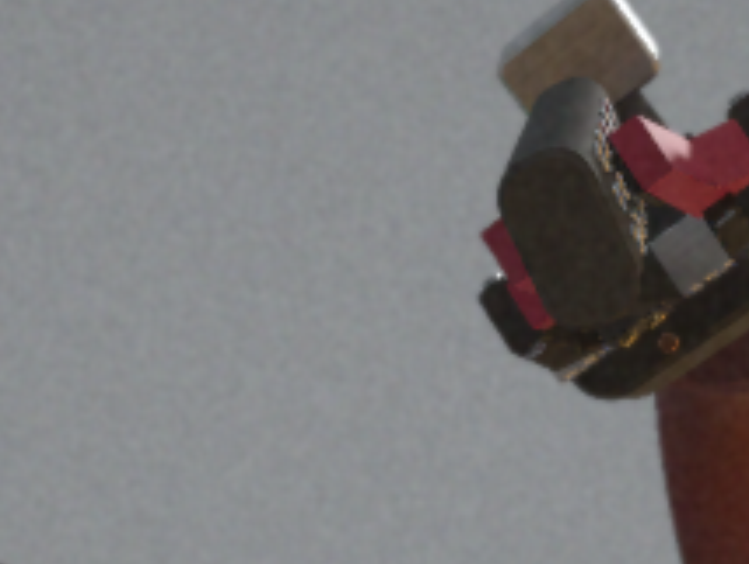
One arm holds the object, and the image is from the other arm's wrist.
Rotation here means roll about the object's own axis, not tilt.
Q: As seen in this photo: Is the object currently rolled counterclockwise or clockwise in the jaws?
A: clockwise
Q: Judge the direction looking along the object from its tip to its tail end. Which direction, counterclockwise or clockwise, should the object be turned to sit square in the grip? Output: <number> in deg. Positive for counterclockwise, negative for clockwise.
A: 11
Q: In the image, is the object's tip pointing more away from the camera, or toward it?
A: toward
